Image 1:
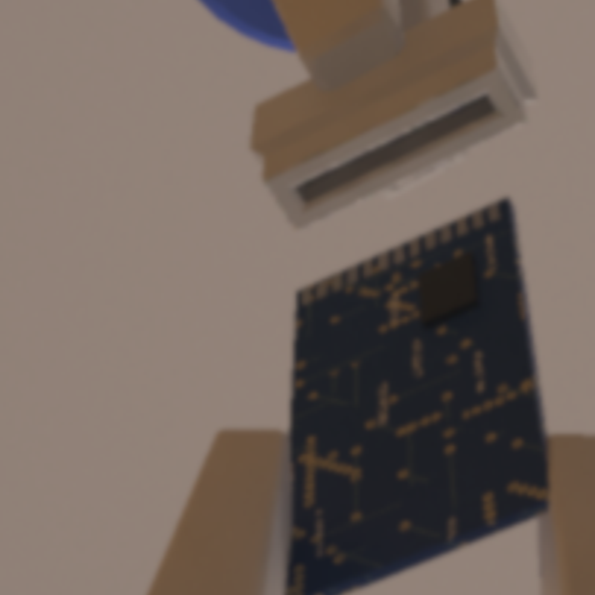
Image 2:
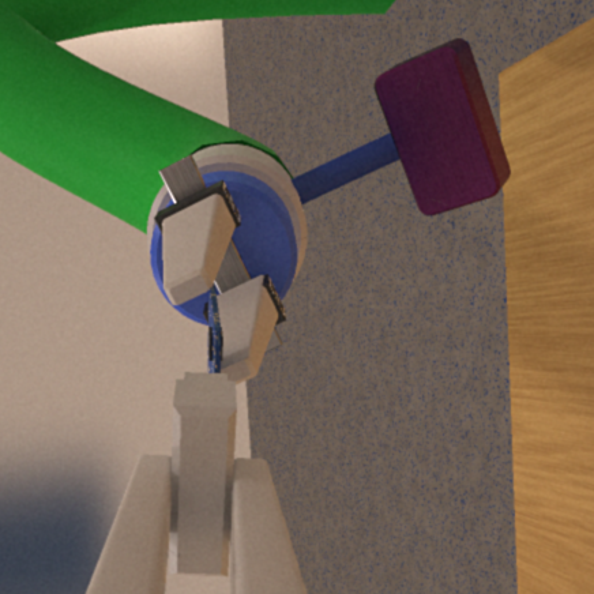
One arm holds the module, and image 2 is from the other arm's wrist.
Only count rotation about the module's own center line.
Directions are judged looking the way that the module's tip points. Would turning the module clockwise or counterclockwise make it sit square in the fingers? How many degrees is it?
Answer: 27.6° clockwise
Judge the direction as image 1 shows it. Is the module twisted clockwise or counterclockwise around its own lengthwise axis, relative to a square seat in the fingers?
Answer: counterclockwise
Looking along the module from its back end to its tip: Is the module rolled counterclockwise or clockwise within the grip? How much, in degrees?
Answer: 27.6° counterclockwise
